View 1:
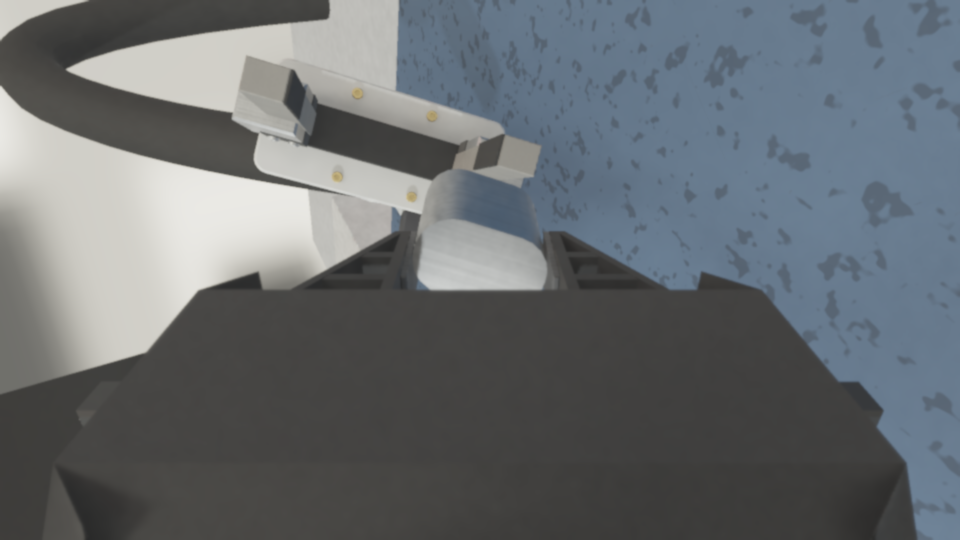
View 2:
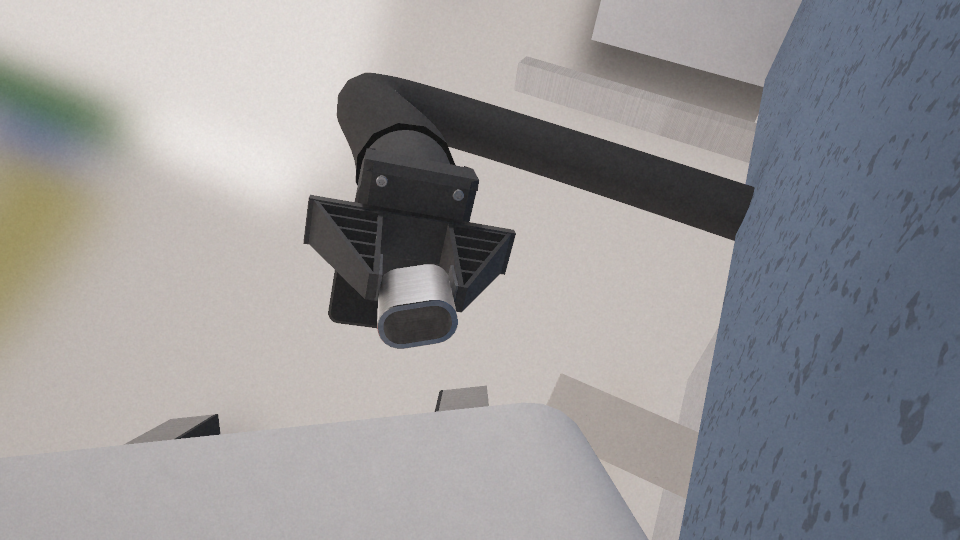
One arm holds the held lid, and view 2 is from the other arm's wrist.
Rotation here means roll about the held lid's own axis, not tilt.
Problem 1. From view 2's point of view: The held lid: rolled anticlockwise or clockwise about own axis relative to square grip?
Anticlockwise
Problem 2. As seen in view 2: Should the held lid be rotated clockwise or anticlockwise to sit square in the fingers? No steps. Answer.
Clockwise
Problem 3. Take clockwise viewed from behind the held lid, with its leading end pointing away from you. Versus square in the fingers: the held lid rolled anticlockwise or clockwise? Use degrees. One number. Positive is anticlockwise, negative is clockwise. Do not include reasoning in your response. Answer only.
-19
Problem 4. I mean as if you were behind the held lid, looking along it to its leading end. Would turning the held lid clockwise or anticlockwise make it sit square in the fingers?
Anticlockwise
